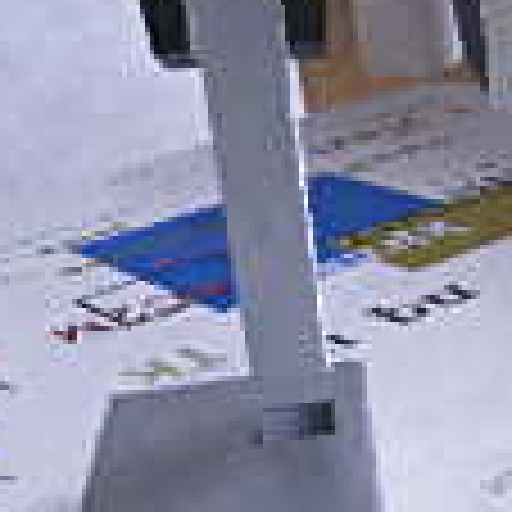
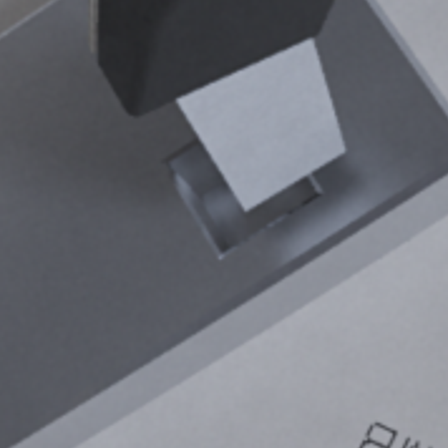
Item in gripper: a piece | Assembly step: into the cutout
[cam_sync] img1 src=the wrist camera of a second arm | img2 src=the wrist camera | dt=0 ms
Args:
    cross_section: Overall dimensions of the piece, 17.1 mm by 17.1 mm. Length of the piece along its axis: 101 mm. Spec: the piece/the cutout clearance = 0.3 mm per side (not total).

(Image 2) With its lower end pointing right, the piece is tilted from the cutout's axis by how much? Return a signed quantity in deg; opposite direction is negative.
-3
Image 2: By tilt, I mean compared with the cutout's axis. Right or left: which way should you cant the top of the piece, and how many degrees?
Left, 3 degrees
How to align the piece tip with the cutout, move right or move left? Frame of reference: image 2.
left
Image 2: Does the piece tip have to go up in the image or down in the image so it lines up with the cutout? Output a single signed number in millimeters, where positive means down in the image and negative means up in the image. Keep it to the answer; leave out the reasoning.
+2.7
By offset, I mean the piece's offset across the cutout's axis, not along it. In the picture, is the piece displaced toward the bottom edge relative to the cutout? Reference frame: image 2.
No
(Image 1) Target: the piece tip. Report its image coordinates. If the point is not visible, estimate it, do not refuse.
(290, 363)
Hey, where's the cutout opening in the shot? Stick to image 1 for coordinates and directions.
(295, 421)
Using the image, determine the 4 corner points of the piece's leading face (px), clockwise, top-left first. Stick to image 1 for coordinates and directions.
(254, 355), (327, 347), (327, 372), (250, 380)
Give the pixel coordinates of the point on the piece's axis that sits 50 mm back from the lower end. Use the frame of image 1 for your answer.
(258, 148)
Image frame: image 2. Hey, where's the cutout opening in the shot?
(240, 176)
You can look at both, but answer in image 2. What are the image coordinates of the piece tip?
(266, 134)
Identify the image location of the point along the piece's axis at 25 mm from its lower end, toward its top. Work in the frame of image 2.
(240, 76)
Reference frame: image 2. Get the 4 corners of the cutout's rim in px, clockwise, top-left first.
(166, 162), (259, 102), (317, 191), (220, 253)
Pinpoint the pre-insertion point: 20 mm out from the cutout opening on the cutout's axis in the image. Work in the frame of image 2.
(210, 138)
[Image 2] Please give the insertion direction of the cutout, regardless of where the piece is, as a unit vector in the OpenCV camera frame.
[0.31, 0.24, 0.92]
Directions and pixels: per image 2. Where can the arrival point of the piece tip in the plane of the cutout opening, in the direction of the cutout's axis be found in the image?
(281, 156)
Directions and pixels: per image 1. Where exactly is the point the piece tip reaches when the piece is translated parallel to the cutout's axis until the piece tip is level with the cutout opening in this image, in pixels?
(298, 408)
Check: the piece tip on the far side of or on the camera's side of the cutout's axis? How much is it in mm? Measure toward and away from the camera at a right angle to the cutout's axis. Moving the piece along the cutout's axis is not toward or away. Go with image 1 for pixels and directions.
far side, 7.0 mm
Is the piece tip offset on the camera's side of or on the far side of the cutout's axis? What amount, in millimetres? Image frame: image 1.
far side, 7.0 mm
